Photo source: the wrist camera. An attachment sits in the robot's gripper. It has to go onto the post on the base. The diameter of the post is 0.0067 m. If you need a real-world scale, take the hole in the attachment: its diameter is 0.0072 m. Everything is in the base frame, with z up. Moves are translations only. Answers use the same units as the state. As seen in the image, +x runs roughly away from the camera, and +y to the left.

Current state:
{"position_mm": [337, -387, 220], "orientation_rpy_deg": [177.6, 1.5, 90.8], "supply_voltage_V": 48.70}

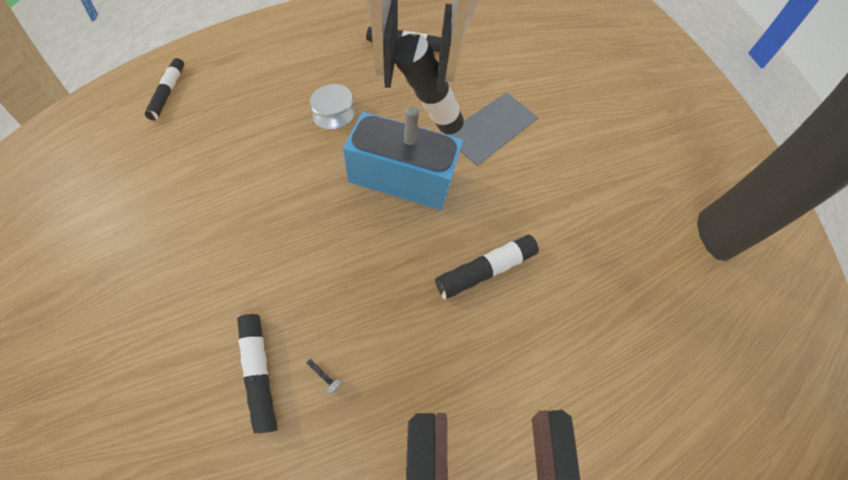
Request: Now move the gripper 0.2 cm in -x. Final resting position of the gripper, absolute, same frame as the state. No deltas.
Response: [335, -387, 220]
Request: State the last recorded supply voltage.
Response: 48.70 V
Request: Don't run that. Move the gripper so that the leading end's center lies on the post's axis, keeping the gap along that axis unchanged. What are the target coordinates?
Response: [345, -368, 220]
